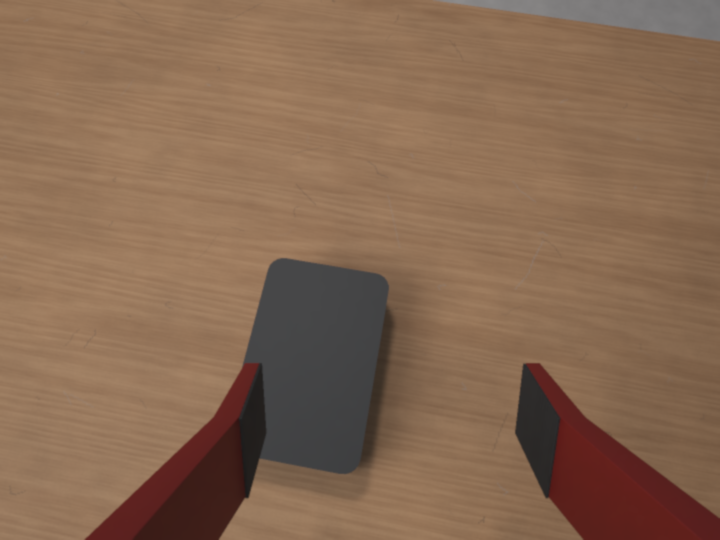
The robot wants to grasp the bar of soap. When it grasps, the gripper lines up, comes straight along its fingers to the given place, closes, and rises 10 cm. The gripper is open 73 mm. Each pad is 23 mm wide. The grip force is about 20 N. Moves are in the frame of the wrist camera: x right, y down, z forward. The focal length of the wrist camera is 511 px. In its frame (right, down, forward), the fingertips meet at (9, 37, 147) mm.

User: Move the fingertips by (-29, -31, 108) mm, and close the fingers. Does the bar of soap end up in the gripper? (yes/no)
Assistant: yes
